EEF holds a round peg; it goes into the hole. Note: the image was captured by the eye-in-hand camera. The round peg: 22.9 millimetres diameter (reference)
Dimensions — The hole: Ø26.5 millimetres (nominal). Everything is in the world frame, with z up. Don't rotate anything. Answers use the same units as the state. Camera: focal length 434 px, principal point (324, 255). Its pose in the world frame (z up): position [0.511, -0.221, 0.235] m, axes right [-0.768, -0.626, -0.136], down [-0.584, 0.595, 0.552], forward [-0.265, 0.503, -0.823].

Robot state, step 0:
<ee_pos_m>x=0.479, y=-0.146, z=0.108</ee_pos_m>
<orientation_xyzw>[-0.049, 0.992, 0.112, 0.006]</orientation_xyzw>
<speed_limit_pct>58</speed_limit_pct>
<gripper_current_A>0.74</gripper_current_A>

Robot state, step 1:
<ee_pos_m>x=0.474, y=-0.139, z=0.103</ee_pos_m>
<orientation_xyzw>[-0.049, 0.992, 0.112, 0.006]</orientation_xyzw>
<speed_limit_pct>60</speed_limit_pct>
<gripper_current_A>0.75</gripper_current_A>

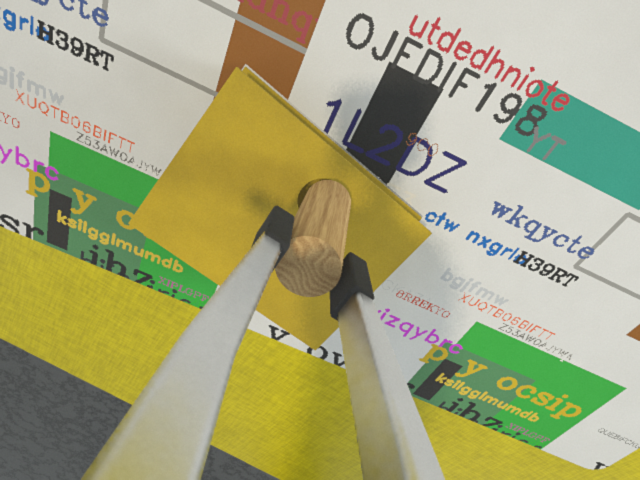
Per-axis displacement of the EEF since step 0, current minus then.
x=-0.005, y=0.007, z=-0.005
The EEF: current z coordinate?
0.103 m
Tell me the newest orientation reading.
[-0.049, 0.992, 0.112, 0.006]
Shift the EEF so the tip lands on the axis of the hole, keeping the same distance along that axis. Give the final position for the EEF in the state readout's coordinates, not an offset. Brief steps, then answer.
Now at x=0.474, y=-0.139, z=0.103
Move by x=0.000, y=0.005, z=0.001
x: 0.474 + 0.000 = 0.474
y: -0.139 + 0.005 = -0.134
z: 0.103 + 0.001 = 0.104
Answer: x=0.474, y=-0.134, z=0.104
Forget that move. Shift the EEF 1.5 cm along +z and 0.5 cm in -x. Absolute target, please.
x=0.469, y=-0.139, z=0.118
